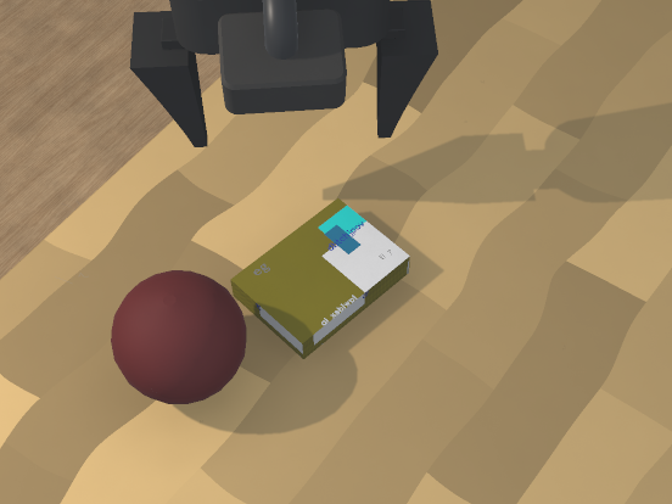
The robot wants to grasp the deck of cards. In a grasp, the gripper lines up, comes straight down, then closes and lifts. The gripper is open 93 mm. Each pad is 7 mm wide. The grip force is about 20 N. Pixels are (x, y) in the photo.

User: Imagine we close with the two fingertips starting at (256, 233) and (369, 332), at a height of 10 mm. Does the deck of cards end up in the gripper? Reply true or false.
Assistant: true
